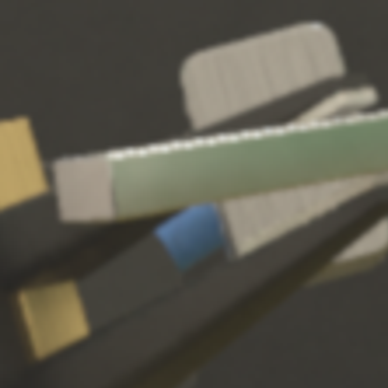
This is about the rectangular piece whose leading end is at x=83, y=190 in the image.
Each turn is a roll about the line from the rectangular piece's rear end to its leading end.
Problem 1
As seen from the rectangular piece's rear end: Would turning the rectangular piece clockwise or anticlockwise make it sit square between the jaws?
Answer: clockwise

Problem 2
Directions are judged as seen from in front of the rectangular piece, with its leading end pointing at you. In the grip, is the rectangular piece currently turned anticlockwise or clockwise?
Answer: clockwise

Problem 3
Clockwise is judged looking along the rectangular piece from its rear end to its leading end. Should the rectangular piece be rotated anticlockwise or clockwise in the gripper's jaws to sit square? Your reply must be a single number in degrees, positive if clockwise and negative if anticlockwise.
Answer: 17
